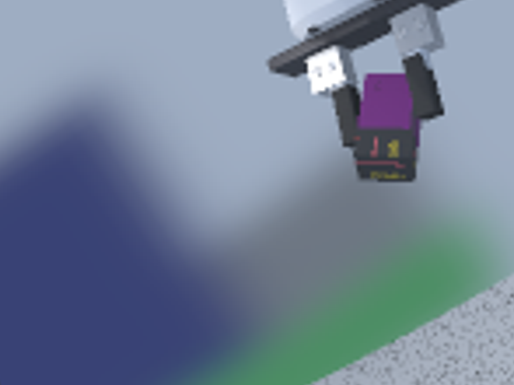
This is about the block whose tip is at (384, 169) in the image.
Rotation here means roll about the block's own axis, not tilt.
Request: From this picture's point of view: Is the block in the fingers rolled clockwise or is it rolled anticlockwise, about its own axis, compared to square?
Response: clockwise
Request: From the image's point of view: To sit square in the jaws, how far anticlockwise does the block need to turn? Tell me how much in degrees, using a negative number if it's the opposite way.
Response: 26
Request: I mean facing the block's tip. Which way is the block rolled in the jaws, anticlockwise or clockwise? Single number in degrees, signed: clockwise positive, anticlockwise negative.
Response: 26
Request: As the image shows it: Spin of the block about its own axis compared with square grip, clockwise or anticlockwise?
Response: clockwise
